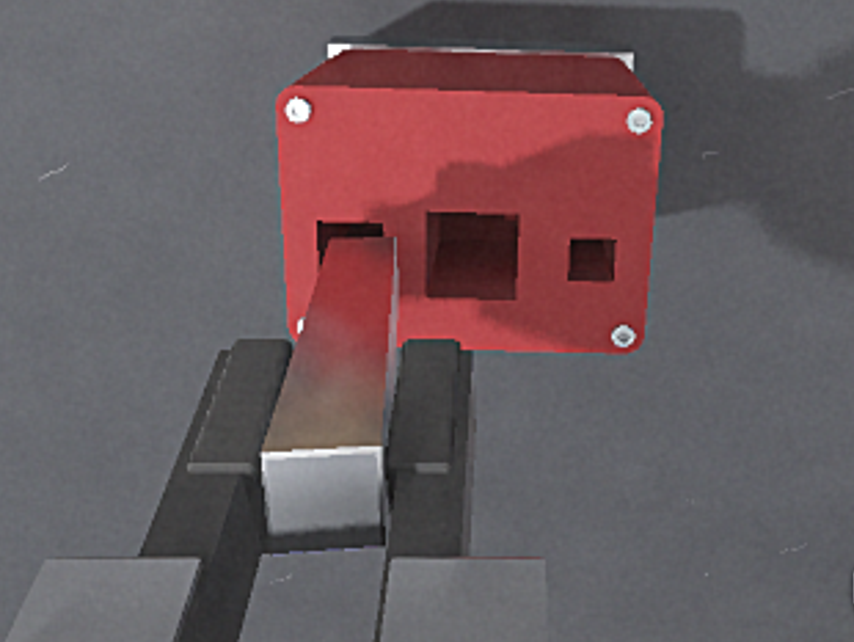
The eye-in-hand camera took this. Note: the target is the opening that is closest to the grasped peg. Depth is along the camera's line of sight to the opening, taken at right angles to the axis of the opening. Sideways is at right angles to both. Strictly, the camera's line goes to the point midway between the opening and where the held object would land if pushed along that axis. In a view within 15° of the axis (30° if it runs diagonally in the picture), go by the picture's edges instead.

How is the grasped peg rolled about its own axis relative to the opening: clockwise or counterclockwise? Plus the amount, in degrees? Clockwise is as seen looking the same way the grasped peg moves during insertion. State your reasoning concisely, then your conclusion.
Across its tip, its midline runs from [334, 268] to [394, 266]
Matched to the opening, that would run from [334, 268] to [394, 267]
So it's rolled about 2° counterclockwise
Answer: counterclockwise, 2°
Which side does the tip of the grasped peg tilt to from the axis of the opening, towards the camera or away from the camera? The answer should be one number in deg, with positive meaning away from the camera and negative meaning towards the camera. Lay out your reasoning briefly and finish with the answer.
If it were straight, the grasped peg would be seen about 24° from end-on
It's seen about 19° from end-on
Its tail end leans 24 - 19 = 5° towards the camera, so its tip points away from the camera
Answer: 5
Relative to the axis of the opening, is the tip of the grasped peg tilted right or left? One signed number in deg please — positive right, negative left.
-5
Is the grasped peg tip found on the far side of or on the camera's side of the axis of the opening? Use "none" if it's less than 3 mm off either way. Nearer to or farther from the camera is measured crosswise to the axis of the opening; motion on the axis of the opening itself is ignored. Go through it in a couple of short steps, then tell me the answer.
Tip at [364, 267], opening at [350, 253]
Gap along the axis ≈ 3.8 mm
Pushed straight in, it lands at [367, 261]
Its miss has a component of 0.8 px away from the camera
Scale that way ≈ 3.77 px/mm
Offset = 0.8 / 3.77 = 0.2 mm
Answer: none
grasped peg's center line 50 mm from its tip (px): [350, 354]
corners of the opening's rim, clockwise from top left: [316, 220], [383, 222], [384, 284], [318, 283]
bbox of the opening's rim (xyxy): [316, 220, 384, 284]
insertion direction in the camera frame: [0.00, -0.31, 0.95]
